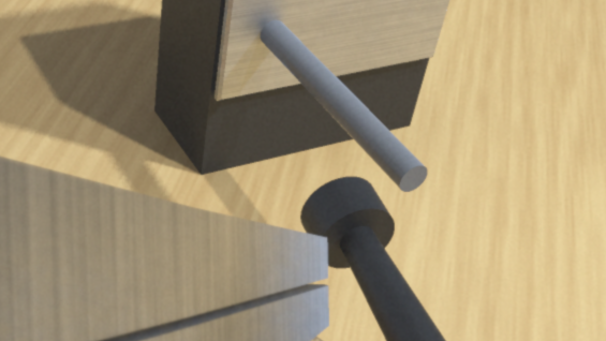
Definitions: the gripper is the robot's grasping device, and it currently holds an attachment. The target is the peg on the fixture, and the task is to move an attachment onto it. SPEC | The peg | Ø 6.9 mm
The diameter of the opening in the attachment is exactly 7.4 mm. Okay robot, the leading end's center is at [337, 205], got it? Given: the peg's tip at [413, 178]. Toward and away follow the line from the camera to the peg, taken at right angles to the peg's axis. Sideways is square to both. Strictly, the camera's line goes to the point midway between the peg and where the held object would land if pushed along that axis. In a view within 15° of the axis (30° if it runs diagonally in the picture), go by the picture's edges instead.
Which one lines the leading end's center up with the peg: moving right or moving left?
right
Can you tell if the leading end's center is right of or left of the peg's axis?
left
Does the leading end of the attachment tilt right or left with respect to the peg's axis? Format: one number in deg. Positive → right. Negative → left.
8
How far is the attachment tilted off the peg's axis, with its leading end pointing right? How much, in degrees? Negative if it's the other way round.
8
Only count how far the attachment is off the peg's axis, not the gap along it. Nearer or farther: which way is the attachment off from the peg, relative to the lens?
Nearer
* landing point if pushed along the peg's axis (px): [329, 196]
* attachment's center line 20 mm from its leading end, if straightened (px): [394, 273]
